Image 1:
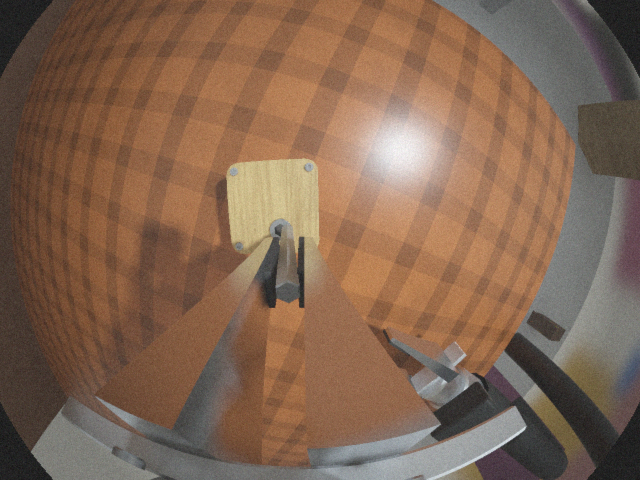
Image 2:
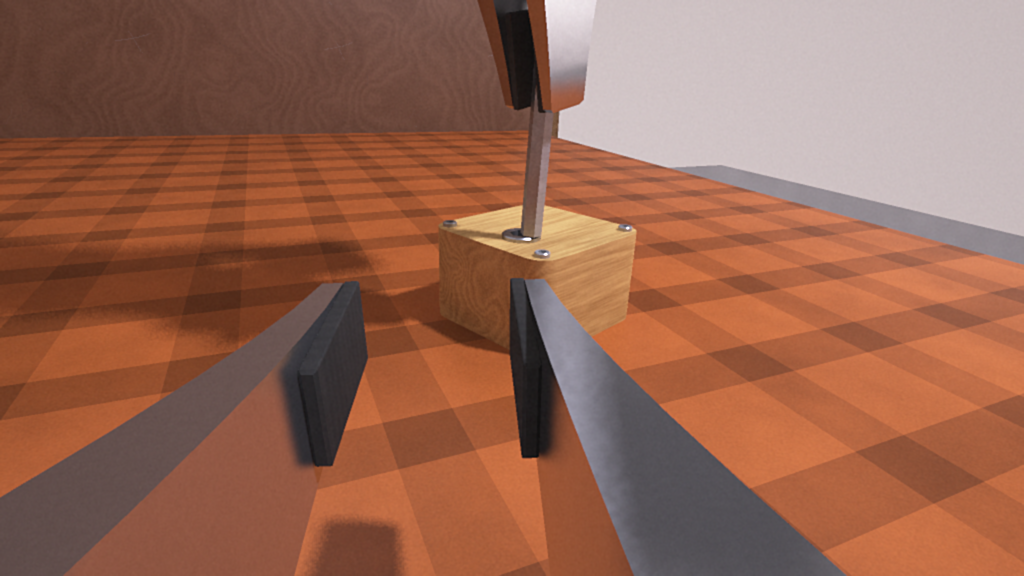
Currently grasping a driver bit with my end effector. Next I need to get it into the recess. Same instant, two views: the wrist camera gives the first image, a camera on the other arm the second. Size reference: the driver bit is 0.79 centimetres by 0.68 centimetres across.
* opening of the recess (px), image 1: (280, 230)
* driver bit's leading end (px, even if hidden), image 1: (287, 229)
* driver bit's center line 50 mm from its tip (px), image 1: (287, 255)
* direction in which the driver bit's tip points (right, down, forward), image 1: [-0.14, -0.26, 0.96]
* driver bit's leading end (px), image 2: (530, 234)
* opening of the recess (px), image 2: (521, 233)
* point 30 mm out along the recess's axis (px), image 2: (524, 150)
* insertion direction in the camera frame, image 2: [-0.03, 0.93, 0.38]
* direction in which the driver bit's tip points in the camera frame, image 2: [-0.07, 0.89, 0.44]
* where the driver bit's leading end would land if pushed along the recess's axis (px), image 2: (530, 235)
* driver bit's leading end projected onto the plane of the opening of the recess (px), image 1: (287, 229)

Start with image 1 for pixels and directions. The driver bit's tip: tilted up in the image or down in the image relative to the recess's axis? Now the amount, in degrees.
up, 1°

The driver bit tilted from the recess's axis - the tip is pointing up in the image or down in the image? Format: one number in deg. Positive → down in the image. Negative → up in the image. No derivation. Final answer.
-1

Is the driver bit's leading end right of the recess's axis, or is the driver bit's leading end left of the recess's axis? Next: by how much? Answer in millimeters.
right, 4.5 mm

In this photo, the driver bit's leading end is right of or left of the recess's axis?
right

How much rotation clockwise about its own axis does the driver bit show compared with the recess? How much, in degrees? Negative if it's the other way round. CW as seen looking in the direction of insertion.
+1

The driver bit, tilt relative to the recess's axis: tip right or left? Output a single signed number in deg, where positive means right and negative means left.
-4

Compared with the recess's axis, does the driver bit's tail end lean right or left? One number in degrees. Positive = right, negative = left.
+4
